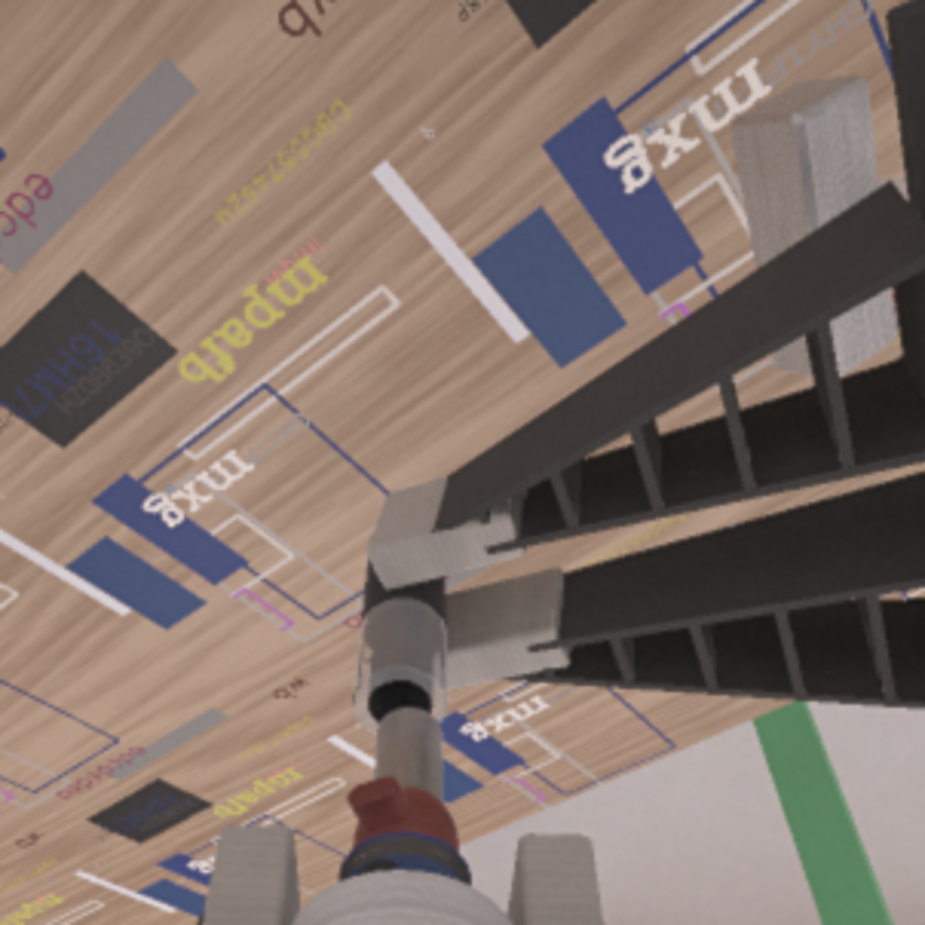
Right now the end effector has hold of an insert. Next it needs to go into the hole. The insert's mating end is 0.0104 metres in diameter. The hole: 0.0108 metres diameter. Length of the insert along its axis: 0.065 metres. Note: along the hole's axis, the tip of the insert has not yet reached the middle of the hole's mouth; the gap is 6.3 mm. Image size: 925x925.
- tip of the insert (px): [409, 732]
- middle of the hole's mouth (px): [400, 705]
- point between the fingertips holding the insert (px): [405, 877]
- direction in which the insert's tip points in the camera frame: [0.02, -0.53, 0.85]
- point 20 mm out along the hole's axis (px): [396, 790]
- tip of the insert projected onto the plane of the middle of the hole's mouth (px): [410, 707]
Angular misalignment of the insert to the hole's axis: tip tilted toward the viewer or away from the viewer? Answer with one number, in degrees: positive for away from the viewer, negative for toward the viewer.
+3
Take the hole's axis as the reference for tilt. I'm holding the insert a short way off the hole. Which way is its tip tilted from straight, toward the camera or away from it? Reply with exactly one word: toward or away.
away
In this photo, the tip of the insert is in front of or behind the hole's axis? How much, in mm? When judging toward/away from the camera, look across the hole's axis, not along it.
0 mm
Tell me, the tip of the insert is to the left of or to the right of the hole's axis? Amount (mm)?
right, 2 mm
